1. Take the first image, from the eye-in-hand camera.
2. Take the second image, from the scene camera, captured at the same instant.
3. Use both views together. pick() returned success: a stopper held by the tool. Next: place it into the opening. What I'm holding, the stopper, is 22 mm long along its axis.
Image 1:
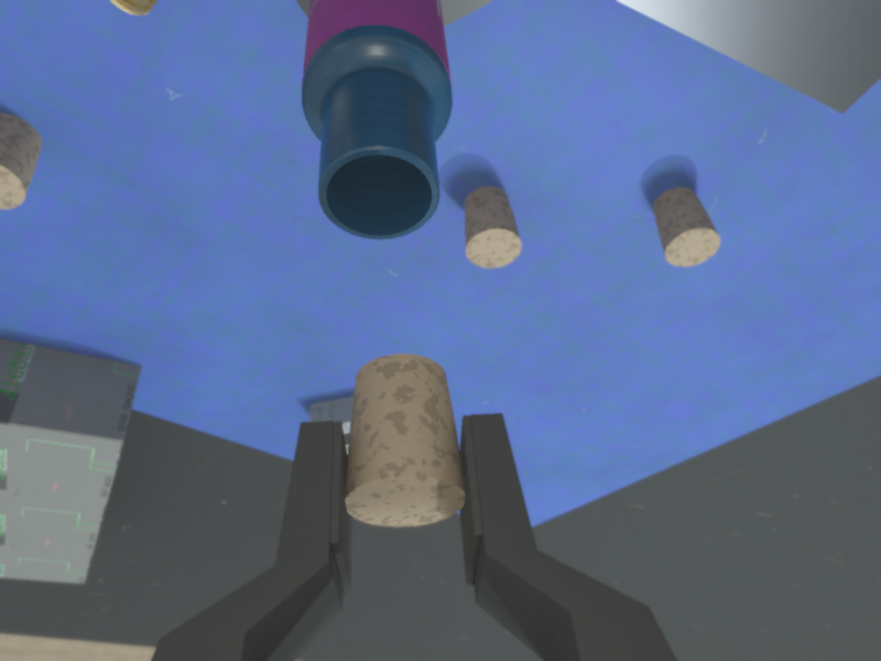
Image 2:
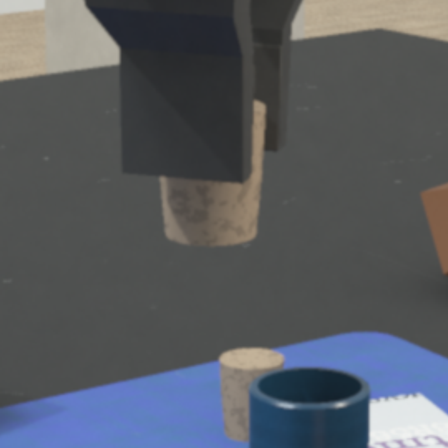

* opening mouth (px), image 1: (379, 197)
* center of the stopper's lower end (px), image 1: (401, 380)
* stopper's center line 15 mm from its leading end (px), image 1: (404, 459)
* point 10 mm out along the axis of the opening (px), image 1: (380, 238)
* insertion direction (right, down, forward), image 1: [-0.07, -0.79, 0.61]
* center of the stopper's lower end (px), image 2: (210, 233)
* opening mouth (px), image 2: (309, 385)
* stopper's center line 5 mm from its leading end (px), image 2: (210, 205)
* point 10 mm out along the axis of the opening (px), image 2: (310, 331)
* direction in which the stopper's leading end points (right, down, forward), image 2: [-0.02, 0.97, 0.26]
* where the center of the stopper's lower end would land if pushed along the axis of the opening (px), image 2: (211, 382)
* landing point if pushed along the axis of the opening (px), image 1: (396, 264)
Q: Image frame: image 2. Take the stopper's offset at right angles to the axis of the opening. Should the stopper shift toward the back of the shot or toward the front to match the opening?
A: Toward the front
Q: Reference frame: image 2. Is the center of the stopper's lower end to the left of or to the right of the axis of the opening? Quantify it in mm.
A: 17.3 mm left
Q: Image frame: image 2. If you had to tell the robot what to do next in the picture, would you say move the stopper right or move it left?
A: I'd say move it right.
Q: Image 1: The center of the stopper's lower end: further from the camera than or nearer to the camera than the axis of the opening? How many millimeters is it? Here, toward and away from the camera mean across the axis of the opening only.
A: 17.1 mm further
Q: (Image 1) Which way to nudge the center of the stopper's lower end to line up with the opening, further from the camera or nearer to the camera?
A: nearer
